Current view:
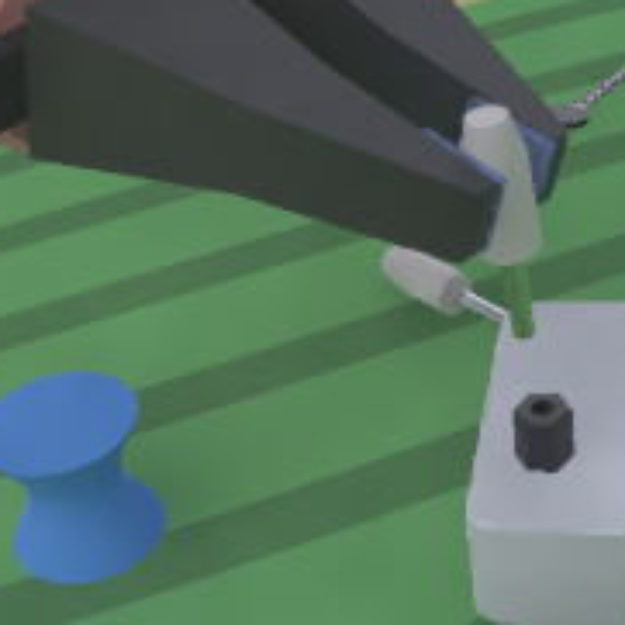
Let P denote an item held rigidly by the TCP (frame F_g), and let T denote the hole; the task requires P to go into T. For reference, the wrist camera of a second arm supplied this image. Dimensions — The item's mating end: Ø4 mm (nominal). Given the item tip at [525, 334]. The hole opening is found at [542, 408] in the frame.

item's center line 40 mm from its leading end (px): [488, 126]
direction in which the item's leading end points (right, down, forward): [0.20, 0.81, 0.55]
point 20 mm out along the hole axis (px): [537, 311]
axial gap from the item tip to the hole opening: 14.1 mm
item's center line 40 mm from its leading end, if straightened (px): [511, 118]
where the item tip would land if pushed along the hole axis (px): [528, 401]

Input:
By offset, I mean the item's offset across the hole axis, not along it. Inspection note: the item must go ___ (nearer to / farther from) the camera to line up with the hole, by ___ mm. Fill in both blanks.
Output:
Nearer to, 2.0 mm

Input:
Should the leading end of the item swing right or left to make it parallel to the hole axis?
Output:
left

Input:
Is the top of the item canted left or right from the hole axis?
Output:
left
